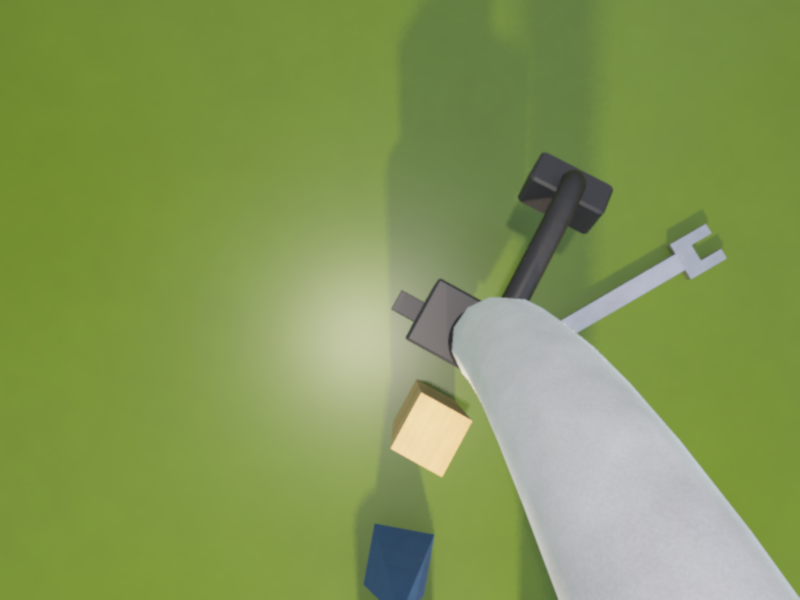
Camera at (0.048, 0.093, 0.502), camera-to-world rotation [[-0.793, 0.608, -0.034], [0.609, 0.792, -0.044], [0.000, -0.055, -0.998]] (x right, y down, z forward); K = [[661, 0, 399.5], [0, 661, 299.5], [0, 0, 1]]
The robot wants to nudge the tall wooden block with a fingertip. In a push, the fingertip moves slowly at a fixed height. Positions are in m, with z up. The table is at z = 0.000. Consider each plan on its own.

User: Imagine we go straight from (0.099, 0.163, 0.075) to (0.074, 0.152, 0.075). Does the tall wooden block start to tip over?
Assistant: Yes.

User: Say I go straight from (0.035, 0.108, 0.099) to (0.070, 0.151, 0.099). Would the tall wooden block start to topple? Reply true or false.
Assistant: true
